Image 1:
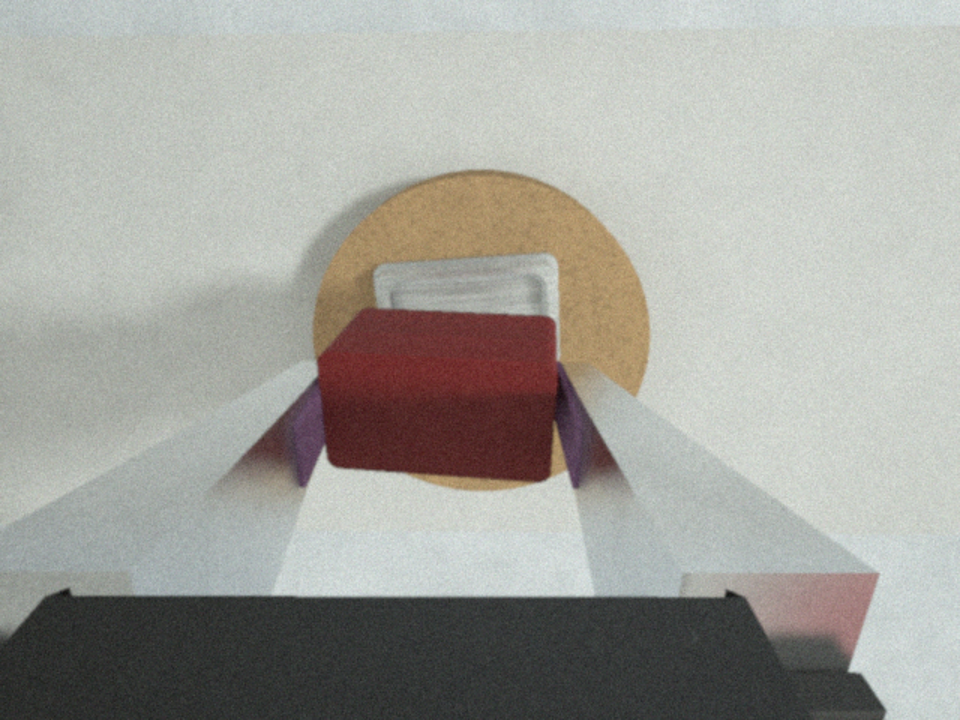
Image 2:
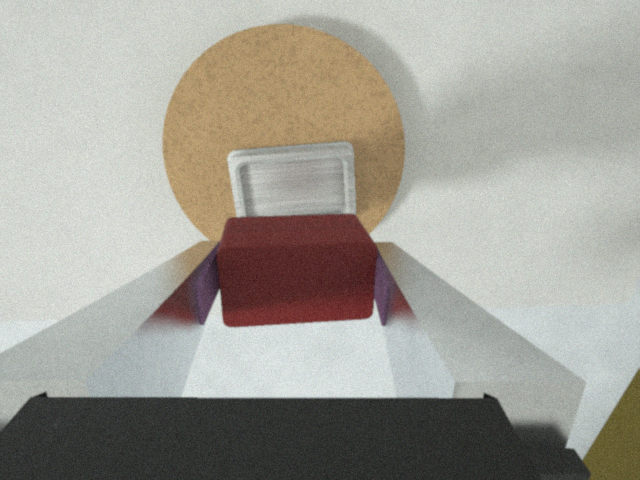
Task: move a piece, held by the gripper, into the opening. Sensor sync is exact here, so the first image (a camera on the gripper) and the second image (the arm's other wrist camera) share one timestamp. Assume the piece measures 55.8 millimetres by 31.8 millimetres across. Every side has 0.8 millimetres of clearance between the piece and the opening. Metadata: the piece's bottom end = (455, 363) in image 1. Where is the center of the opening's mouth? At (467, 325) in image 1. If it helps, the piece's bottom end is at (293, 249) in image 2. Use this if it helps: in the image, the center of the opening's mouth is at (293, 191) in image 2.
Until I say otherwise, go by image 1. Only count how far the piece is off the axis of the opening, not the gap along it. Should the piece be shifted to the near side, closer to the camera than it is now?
No

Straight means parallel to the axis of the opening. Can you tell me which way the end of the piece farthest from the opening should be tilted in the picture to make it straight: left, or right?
Right

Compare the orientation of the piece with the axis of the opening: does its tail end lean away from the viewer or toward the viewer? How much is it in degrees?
Away, 1°

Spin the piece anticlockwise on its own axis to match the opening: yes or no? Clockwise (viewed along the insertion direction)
Yes

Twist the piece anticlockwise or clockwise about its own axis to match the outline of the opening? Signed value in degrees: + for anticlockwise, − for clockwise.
5

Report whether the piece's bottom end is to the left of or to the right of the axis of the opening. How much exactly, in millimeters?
Left, 2 mm

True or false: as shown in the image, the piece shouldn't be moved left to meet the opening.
True
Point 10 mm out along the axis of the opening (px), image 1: (466, 334)
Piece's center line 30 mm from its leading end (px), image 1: (437, 413)
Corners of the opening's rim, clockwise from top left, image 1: (387, 288), (541, 278), (544, 361), (398, 370)
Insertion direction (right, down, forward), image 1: [0.02, -0.38, 0.92]
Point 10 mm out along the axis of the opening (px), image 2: (293, 196)
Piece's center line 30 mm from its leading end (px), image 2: (298, 281)
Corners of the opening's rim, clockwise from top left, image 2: (237, 166), (343, 157), (346, 215), (246, 223)
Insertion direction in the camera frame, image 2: [-0.04, -0.38, 0.93]
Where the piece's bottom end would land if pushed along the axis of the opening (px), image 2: (295, 207)
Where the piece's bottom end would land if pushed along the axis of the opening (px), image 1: (465, 301)
